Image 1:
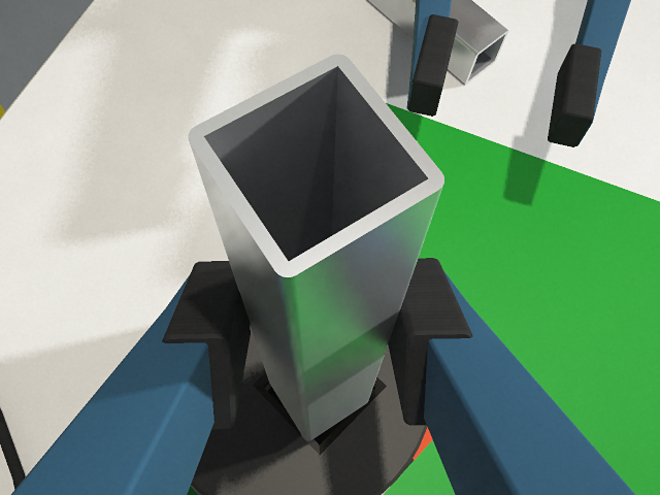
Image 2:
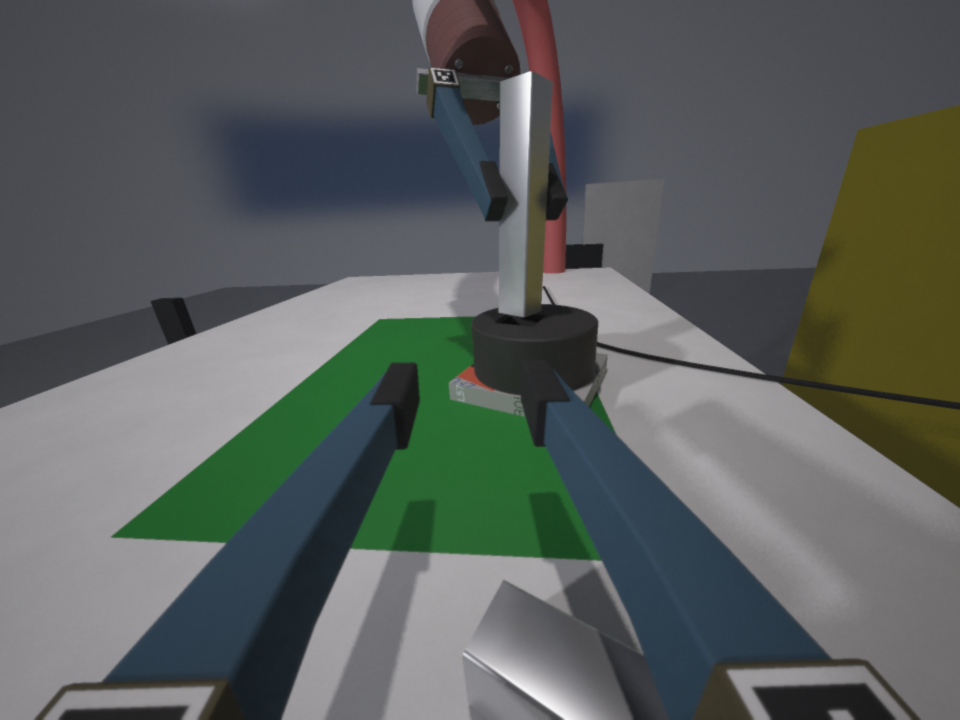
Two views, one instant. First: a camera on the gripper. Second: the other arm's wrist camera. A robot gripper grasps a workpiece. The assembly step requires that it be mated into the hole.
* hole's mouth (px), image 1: (319, 385)
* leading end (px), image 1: (318, 389)
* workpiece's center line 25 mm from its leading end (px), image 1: (318, 367)
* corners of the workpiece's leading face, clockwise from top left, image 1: (266, 378), (329, 338), (371, 400), (306, 443)
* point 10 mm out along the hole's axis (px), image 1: (321, 377)
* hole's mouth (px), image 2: (520, 318)
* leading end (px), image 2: (519, 311)
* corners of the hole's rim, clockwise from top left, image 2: (497, 322), (511, 313), (543, 315), (530, 325)
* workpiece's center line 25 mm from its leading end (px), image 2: (521, 271)
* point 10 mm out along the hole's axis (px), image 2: (520, 303)
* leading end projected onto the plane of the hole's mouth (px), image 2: (520, 318)
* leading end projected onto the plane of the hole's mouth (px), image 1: (317, 392)

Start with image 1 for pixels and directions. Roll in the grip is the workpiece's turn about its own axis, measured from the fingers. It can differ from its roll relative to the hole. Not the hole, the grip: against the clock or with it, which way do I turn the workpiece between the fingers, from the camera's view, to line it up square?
with

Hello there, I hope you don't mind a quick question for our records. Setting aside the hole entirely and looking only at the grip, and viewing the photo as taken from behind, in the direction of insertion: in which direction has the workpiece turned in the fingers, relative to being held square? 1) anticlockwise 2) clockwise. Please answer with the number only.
1

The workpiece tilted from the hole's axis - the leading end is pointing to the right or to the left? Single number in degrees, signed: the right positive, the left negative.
3

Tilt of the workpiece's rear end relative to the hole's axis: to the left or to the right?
left

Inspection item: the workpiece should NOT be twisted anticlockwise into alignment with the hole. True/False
False

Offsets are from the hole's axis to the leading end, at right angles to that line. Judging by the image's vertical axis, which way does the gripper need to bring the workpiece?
Up

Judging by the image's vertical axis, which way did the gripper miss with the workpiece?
Down

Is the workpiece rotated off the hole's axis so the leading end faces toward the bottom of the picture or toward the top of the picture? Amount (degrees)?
1° up

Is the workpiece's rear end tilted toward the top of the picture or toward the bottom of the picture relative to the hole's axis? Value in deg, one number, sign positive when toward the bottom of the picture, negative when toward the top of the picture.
1
